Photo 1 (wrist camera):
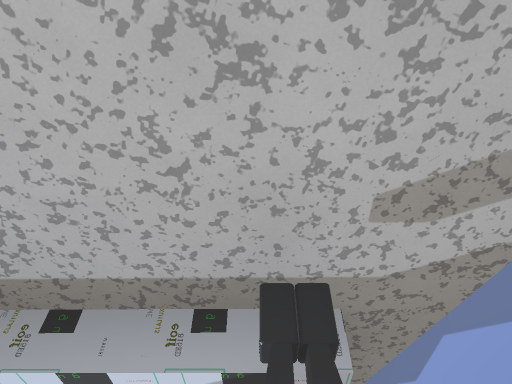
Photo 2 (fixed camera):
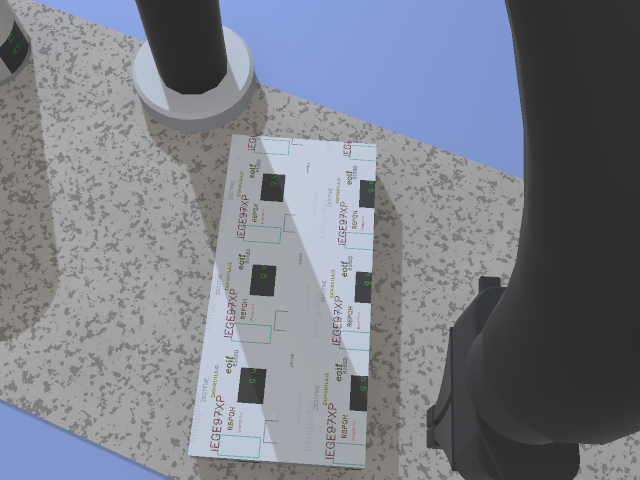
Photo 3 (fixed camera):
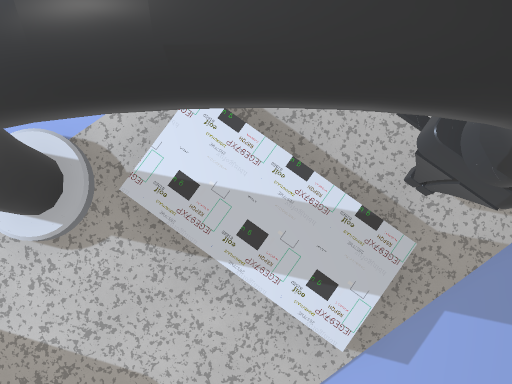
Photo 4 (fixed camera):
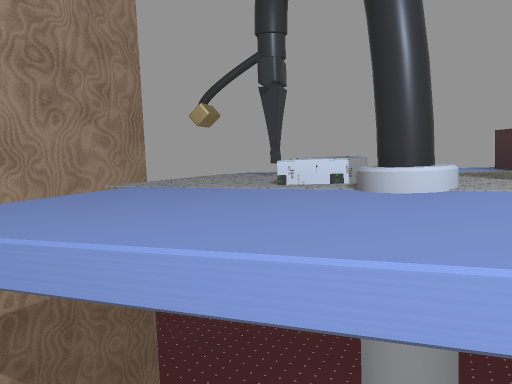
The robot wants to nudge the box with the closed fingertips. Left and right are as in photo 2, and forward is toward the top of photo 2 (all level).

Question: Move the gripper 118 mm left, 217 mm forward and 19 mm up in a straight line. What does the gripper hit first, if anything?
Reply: The box
